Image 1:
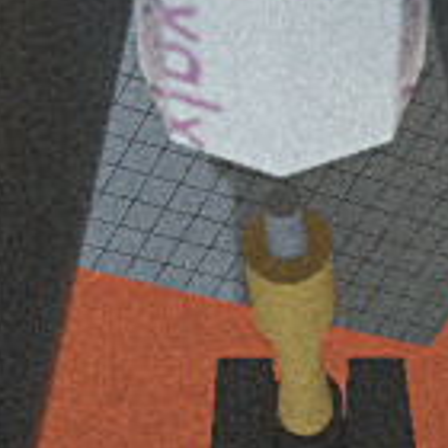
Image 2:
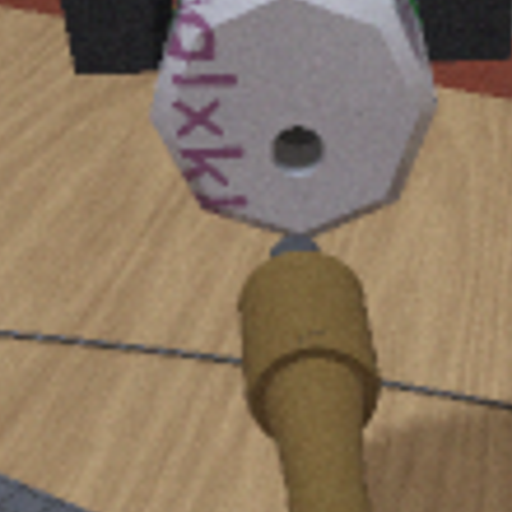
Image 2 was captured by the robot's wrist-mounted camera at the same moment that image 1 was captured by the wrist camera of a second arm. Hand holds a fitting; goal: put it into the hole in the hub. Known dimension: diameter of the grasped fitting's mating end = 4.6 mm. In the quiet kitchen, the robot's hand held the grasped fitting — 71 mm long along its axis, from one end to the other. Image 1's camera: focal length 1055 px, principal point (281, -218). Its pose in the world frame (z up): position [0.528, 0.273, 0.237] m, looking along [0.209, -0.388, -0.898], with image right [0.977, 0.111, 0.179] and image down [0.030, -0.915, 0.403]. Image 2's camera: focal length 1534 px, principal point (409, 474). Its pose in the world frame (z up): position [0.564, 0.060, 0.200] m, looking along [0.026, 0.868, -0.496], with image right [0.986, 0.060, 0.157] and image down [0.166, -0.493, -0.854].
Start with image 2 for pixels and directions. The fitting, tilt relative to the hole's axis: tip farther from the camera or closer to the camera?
closer
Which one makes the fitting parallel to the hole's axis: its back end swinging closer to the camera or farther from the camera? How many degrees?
closer, 3.8°
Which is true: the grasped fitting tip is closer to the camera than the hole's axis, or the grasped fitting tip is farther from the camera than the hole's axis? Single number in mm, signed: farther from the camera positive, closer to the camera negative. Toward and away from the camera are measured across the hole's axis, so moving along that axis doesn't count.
0.1
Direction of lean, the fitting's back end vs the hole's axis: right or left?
right
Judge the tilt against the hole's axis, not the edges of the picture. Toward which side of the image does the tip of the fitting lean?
Left
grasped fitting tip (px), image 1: (282, 201)
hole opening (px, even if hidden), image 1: (283, 51)
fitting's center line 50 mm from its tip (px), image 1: (307, 427)
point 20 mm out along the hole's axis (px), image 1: (283, 186)
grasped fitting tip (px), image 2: (295, 257)
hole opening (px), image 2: (297, 151)
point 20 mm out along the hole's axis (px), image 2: (296, 243)
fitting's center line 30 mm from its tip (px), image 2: (324, 474)
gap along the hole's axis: 22.6 mm
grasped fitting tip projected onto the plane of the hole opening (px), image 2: (297, 152)
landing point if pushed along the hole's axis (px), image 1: (282, 51)
